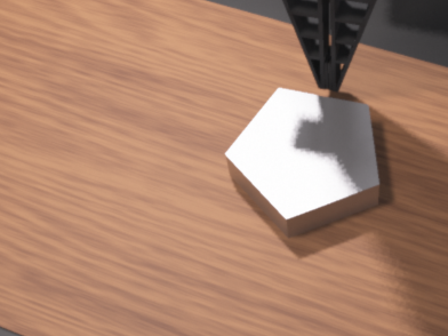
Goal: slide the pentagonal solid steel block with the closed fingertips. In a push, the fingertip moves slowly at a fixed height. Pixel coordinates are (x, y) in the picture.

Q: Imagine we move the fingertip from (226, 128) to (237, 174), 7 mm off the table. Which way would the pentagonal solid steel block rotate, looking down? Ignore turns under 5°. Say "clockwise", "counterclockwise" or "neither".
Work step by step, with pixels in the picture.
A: In the picture, it goes mostly down.
The center of mass is at (308, 158).
The push's line passes left of the center of mass.
Pushing down, left of the center of mass, turns it counterclockwise.
Answer: counterclockwise
